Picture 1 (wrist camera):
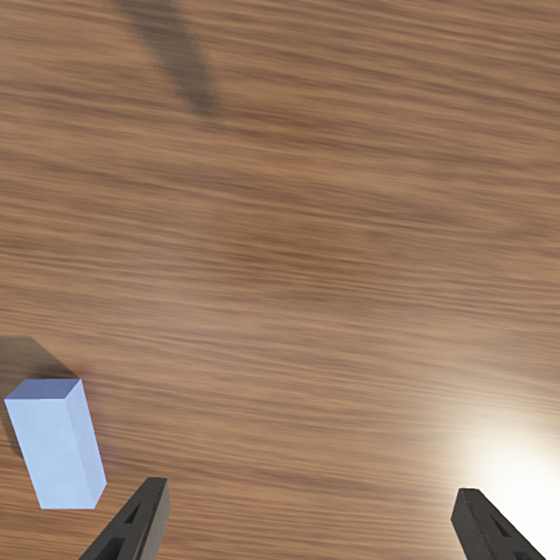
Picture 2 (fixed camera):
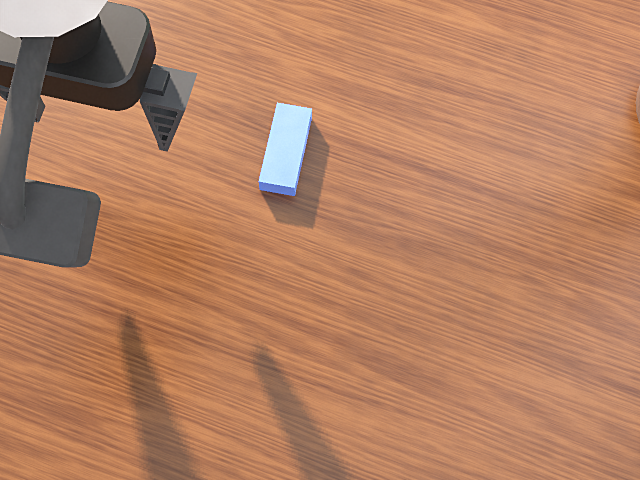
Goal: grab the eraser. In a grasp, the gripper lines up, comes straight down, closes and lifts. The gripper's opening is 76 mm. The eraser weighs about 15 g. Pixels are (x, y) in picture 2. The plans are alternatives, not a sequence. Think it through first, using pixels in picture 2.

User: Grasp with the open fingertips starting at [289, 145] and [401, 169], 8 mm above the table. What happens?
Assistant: Way in: a finger hits the eraser at [291, 134].
Answer: A finger hits the eraser on the way in.

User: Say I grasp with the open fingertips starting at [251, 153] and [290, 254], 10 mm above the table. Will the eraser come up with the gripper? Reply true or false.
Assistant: Way in: clear.
The fingers overlap it by 3 mm from their tips.
They only catch its edge, so the first finger pushes it aside.
Answer: false
